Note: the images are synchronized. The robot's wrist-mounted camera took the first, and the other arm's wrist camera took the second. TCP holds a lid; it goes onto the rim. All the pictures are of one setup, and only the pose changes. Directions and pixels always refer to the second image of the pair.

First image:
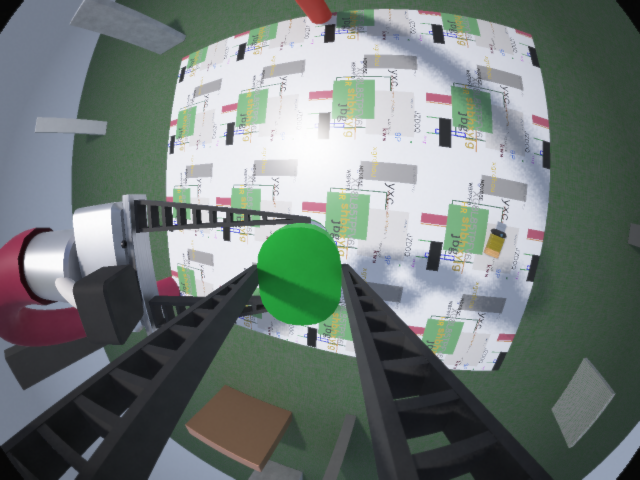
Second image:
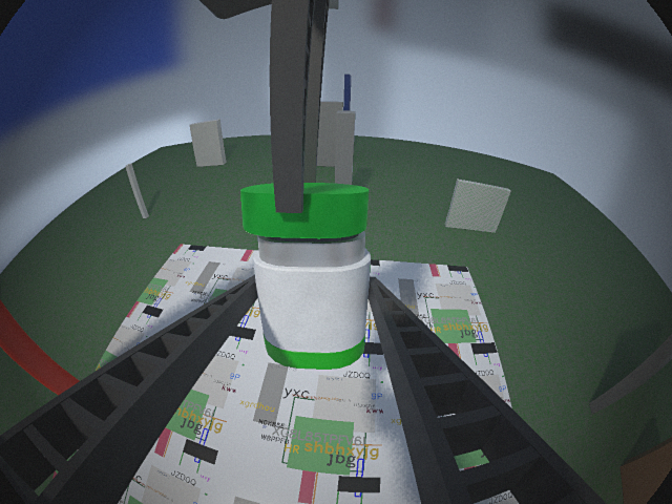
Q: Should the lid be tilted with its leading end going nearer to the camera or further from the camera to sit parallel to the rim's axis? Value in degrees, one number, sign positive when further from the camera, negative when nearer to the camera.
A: -3

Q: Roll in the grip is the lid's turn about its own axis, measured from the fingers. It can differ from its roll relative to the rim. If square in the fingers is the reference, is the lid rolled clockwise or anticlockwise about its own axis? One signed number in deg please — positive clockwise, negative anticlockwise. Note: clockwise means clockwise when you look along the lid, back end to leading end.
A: 0

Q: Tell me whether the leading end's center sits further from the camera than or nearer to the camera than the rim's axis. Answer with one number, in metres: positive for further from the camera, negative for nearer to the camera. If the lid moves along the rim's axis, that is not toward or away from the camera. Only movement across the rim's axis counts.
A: -0.0002
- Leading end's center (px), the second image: [304, 223]

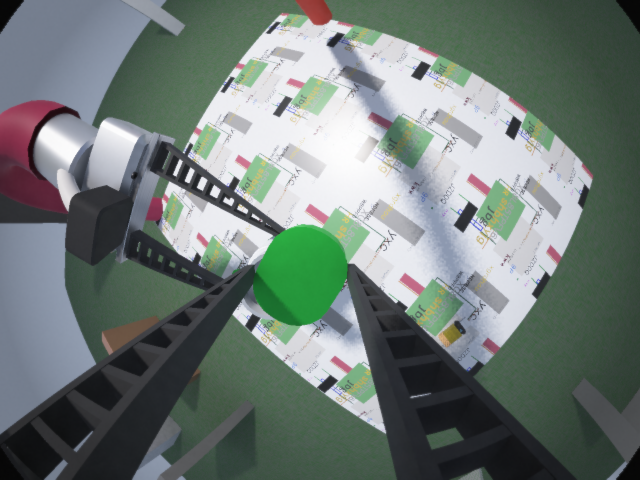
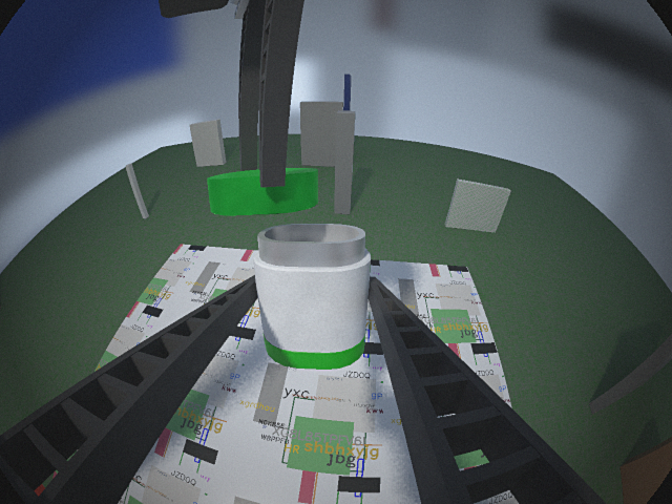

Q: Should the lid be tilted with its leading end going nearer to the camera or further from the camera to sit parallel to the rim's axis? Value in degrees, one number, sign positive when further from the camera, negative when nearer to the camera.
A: -5

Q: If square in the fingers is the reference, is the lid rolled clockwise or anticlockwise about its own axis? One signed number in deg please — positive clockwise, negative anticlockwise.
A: 30

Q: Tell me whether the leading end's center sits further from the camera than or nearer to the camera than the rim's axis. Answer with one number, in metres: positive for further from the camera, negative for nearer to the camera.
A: 0.0142
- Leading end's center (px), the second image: [264, 204]

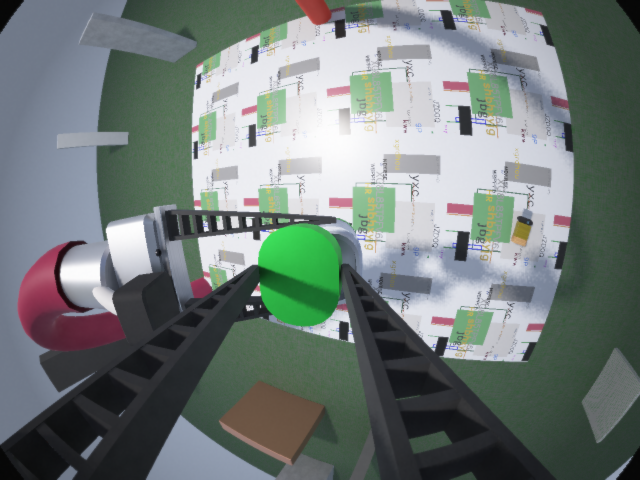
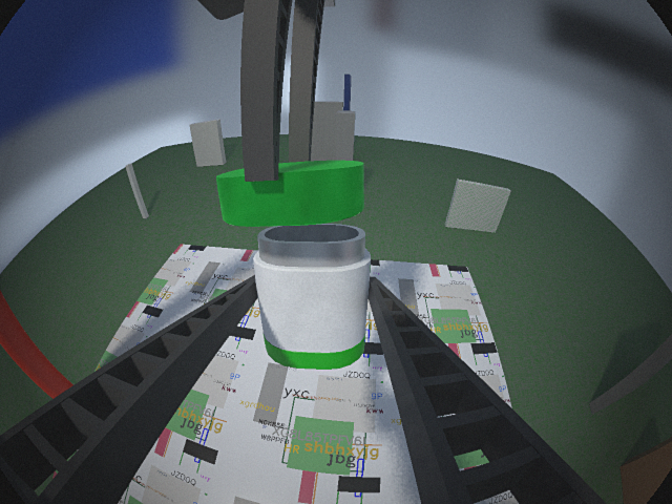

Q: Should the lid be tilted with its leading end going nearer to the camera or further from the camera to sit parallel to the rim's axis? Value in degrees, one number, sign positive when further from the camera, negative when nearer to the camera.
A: -6

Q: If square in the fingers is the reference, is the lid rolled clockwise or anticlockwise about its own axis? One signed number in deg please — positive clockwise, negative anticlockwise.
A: 0

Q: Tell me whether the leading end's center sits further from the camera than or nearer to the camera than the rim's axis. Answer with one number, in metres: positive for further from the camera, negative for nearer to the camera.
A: -0.0109
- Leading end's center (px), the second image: [292, 208]

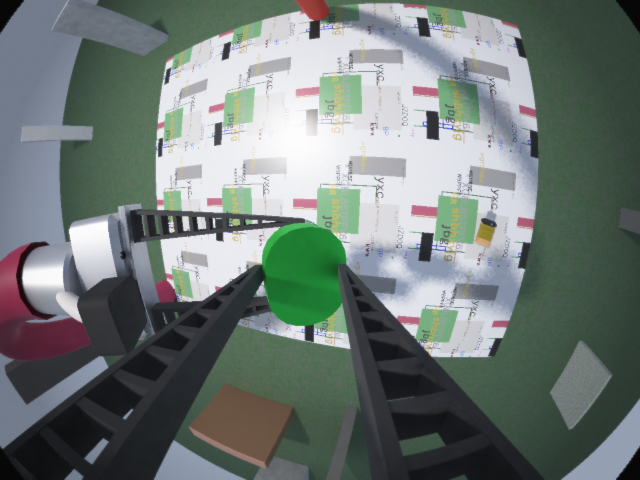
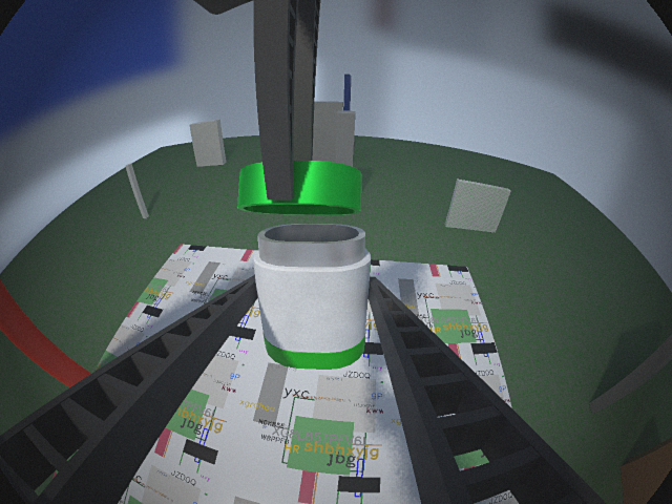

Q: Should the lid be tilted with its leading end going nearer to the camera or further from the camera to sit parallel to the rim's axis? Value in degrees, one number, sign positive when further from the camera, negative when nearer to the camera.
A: 15

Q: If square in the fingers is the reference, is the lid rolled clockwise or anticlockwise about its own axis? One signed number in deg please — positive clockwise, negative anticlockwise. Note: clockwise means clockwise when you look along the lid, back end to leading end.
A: 0

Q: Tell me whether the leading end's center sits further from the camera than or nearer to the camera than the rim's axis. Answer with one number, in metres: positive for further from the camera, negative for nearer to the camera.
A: 0.0008
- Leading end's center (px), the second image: [299, 210]
